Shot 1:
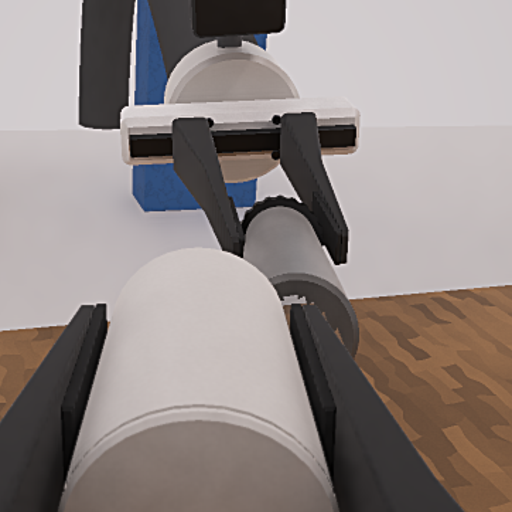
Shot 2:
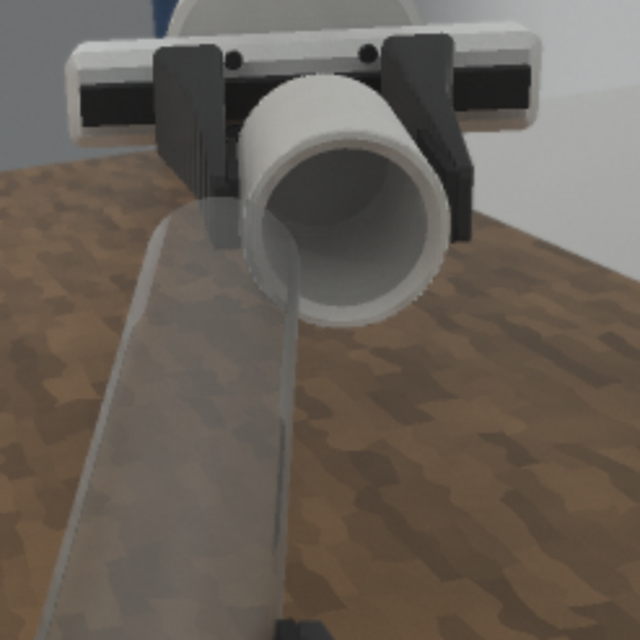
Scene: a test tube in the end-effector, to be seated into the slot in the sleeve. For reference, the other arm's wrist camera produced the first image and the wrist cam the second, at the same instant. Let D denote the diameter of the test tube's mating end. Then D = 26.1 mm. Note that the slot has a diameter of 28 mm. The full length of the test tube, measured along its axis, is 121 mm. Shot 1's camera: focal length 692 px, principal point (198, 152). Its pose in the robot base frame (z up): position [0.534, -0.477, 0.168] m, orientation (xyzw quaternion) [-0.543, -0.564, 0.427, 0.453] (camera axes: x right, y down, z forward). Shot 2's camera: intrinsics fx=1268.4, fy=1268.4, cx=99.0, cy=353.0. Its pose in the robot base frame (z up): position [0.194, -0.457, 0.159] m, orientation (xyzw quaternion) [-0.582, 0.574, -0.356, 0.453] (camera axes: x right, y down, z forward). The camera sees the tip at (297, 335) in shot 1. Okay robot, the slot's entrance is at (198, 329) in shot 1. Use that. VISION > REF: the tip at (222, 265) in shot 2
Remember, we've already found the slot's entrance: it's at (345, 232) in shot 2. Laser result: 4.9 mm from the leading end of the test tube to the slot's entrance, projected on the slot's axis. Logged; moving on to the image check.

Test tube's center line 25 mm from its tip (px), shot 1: (291, 303)
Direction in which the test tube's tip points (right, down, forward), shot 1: [-0.09, 0.05, -1.00]
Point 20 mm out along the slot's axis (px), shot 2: (357, 268)
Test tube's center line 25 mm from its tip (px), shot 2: (210, 339)
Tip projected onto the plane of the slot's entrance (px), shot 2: (222, 257)
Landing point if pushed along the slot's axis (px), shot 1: (300, 346)
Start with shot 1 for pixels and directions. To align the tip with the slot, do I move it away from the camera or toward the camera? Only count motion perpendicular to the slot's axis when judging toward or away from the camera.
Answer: Toward
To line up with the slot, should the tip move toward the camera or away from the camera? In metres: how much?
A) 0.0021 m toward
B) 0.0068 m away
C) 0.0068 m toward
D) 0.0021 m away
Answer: C
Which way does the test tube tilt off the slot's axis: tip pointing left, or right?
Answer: Left
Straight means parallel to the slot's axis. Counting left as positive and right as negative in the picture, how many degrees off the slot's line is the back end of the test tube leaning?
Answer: -3°
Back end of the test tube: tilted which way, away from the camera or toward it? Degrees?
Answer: Away from the camera, 10°
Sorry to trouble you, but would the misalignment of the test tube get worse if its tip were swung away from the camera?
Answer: No
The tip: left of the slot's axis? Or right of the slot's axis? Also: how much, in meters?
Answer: 0.0199 m right
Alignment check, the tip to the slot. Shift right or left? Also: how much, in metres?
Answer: 0.0199 m left
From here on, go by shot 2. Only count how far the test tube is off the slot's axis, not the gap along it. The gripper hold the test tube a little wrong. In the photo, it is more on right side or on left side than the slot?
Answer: Left side
